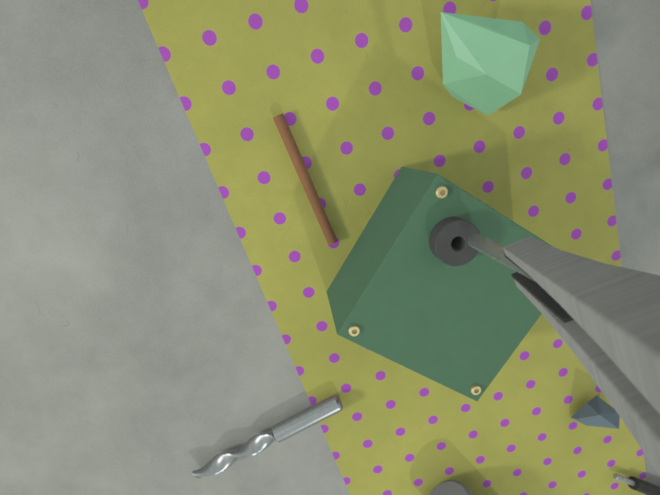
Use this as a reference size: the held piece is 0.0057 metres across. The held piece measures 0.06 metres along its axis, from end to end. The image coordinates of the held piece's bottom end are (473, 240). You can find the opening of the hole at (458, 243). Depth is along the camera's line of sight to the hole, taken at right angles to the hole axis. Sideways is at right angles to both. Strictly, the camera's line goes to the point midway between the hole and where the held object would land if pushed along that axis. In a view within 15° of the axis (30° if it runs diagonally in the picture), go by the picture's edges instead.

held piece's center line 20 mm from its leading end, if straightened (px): (500, 254)
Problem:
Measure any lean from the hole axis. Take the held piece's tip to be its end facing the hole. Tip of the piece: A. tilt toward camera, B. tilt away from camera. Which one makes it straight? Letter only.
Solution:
A
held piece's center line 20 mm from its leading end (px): (498, 252)
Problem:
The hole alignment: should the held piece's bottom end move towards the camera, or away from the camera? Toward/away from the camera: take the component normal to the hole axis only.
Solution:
towards
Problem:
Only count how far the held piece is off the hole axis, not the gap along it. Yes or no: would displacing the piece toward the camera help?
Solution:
Yes
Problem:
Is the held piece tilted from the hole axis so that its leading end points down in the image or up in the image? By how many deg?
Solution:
0 degrees
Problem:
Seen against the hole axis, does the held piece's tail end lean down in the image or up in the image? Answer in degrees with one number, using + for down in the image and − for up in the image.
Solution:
0
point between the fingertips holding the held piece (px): (521, 260)
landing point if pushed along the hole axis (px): (468, 237)
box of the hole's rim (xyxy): [451, 236, 465, 250]
